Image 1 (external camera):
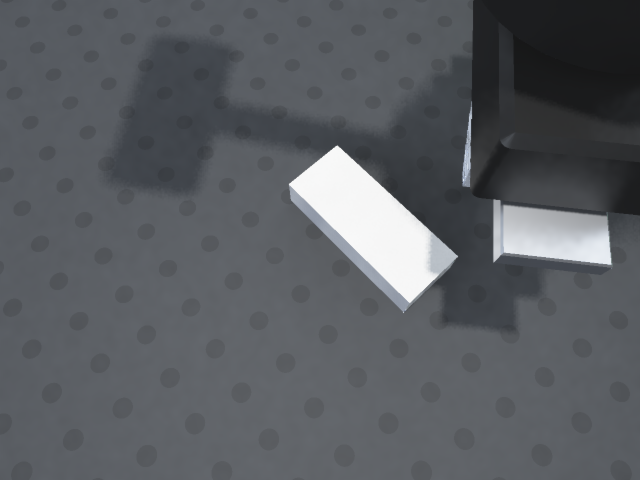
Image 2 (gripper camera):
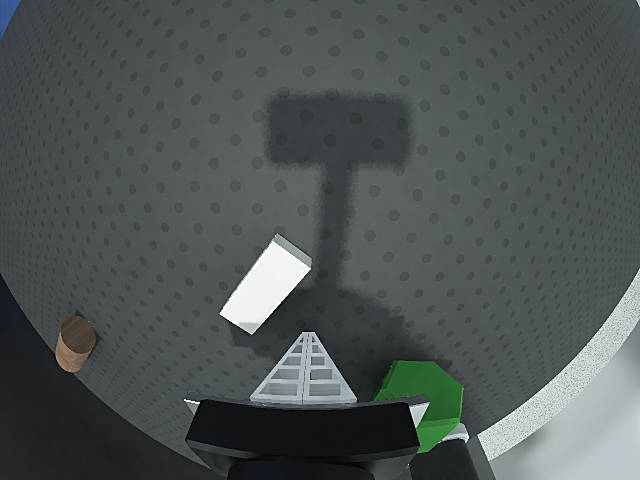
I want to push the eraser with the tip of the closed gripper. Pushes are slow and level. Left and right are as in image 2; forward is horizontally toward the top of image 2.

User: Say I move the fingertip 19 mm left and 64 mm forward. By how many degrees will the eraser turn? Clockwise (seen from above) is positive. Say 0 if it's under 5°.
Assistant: -40

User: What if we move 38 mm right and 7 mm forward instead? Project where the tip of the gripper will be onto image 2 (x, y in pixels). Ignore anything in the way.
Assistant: [369, 328]

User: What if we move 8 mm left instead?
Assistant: [296, 338]

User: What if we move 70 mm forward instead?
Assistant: [306, 231]

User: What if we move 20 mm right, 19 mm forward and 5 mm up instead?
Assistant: [342, 320]
